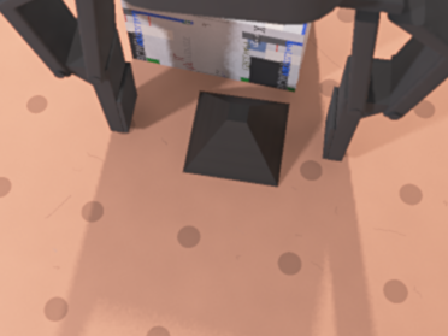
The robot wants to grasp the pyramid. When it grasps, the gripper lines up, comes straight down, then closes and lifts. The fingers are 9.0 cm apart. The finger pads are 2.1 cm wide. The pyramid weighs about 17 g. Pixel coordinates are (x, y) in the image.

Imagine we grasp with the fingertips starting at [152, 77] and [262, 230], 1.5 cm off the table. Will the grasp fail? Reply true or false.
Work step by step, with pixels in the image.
Way in: clear.
The fingers overlap it by 0.5 cm from their tips.
They meet a corner or a slope.
That's too steep for friction to hold.
Answer: true
